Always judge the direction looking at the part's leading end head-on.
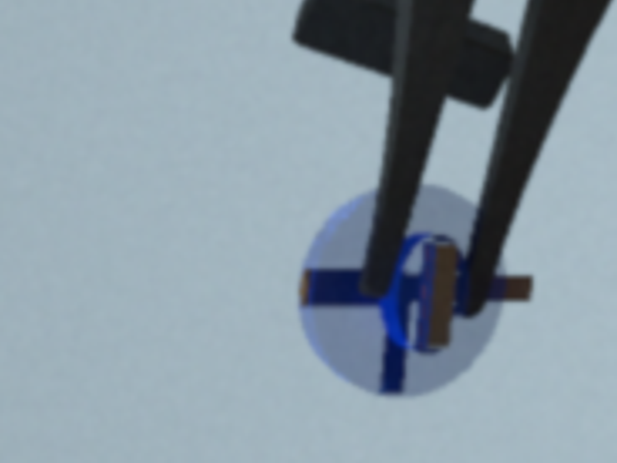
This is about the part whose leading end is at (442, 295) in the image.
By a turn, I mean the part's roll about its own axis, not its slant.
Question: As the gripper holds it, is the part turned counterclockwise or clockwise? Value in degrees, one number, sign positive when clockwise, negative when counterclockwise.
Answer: -14
